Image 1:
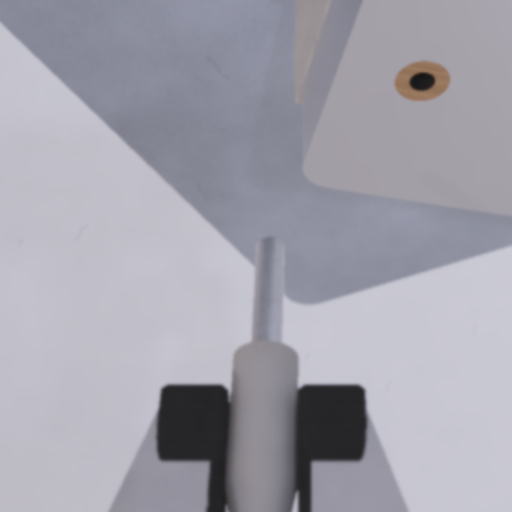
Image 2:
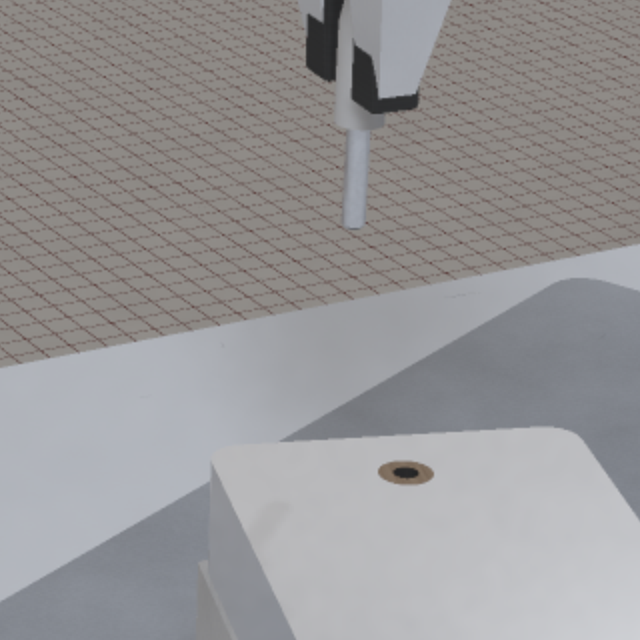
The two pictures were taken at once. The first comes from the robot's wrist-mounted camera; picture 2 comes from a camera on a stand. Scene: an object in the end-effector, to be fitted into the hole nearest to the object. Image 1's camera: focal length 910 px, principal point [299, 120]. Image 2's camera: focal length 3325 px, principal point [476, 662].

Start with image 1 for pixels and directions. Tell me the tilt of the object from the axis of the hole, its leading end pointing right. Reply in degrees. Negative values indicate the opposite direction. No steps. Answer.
0
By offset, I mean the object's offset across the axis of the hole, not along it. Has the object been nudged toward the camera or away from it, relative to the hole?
Toward it
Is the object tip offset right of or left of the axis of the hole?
left
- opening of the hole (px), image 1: [422, 81]
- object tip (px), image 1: [270, 242]
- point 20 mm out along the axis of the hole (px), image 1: [434, 173]
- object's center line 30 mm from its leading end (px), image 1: [262, 449]
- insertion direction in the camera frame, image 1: [0.00, -0.72, 0.69]
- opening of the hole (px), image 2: [405, 473]
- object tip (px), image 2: [352, 226]
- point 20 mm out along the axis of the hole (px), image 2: [412, 360]
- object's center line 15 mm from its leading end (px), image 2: [358, 139]
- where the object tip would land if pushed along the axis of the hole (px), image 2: [343, 414]
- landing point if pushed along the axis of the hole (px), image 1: [275, 76]
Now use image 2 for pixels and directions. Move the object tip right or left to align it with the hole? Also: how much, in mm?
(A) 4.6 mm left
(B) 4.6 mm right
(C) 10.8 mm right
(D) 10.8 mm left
C
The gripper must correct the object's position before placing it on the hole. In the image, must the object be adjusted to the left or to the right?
To the right
